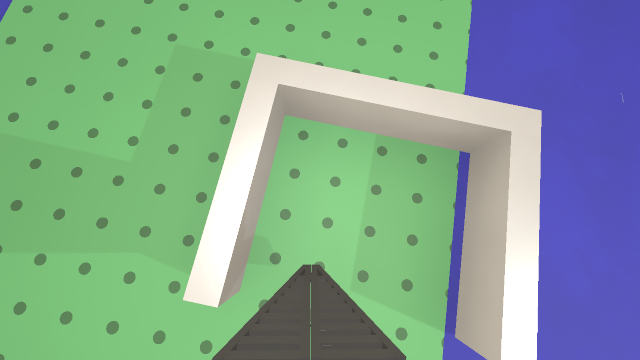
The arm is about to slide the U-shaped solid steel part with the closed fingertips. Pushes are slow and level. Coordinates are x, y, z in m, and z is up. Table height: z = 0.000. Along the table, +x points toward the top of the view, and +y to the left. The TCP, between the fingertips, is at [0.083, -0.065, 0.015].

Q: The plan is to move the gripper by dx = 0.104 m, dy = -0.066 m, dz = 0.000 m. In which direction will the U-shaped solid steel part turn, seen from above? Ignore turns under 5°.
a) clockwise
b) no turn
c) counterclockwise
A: b
